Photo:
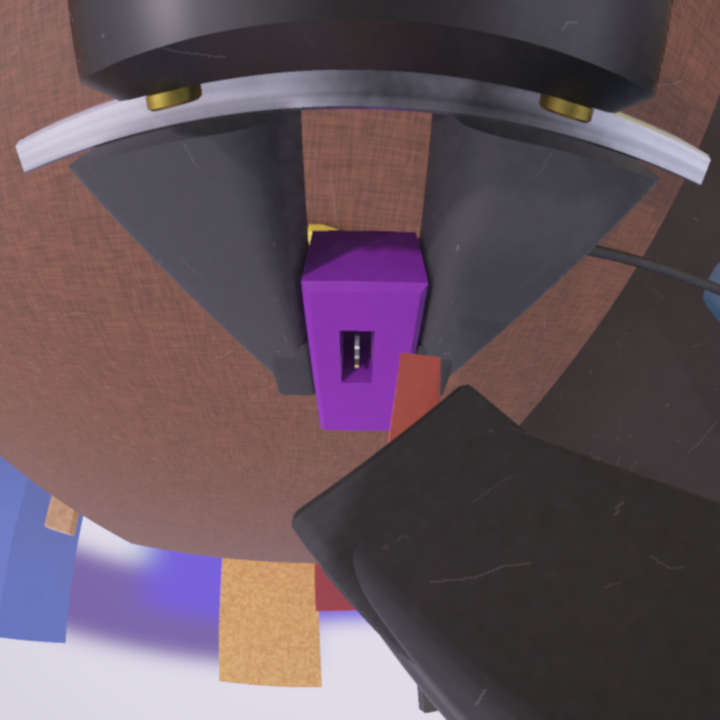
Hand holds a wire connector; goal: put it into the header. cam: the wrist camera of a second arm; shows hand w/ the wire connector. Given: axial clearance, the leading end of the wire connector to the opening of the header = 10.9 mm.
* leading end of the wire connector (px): (413, 387)
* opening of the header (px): (356, 359)
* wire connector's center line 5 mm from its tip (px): (411, 416)
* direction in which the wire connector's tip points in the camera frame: [0.16, -0.67, 0.73]
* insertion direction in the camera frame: [0.00, -0.75, 0.66]
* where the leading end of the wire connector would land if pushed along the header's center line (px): (407, 331)
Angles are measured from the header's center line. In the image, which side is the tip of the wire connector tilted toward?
Right
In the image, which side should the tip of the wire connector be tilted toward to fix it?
Left
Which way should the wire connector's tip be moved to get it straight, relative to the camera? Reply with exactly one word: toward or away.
toward
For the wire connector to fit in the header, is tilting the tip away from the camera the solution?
No
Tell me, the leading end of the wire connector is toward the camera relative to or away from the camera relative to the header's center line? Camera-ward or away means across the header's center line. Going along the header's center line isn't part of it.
toward
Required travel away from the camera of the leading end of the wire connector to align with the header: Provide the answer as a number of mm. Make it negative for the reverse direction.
+6.1
